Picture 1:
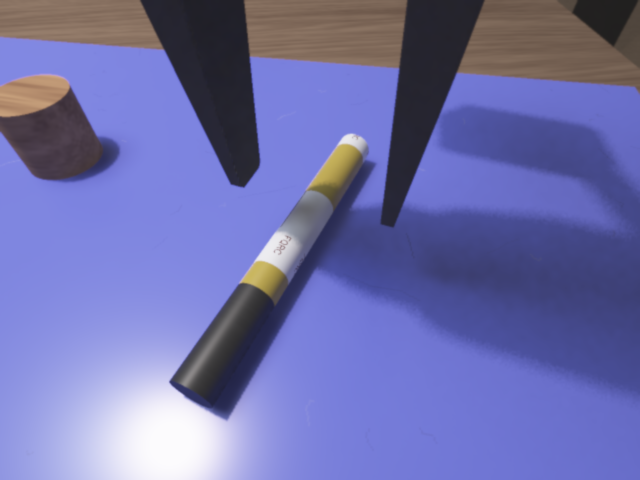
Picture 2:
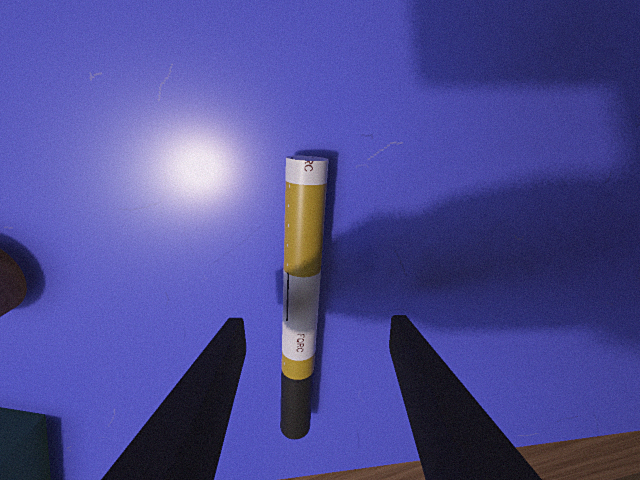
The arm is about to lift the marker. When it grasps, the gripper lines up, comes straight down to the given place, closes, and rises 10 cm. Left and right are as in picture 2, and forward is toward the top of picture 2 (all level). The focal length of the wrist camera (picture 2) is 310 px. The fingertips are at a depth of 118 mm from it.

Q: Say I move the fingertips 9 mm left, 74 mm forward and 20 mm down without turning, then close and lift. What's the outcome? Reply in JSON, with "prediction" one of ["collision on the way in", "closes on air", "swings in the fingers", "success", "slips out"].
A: {"prediction": "closes on air"}

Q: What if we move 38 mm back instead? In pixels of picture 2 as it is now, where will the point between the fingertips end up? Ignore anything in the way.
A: (318, 406)

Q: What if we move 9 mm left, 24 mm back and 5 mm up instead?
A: (294, 390)

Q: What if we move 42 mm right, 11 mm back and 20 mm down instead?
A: (410, 322)

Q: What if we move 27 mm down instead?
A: (317, 294)

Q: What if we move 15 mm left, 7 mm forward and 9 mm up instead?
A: (273, 331)

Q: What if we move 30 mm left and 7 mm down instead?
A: (242, 322)
